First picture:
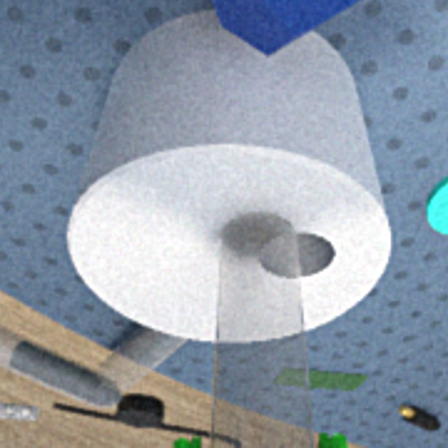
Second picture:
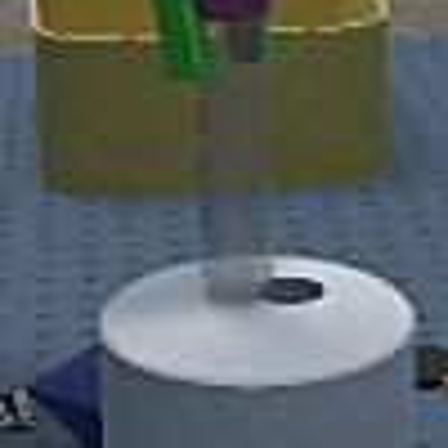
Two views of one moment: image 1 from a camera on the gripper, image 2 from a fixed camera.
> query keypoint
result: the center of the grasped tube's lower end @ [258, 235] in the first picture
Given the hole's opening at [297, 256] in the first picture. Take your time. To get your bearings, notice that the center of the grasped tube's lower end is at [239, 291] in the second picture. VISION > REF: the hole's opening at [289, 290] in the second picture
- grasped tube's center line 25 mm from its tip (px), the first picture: [260, 316]
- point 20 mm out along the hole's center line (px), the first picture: [301, 319]
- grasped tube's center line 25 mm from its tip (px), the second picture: [235, 202]
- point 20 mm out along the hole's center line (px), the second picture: [288, 220]
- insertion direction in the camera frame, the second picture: [0.03, 0.95, 0.31]
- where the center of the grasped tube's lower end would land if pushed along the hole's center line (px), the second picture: [239, 293]
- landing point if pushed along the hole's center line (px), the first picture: [258, 234]
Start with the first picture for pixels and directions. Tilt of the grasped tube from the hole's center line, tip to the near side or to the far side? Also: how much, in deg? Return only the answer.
2° to the far side
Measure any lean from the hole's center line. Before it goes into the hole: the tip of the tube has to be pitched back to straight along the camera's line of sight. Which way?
Toward the lens
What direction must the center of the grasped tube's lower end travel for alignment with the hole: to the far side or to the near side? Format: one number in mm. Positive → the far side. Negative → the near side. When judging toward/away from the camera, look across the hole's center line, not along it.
9.8
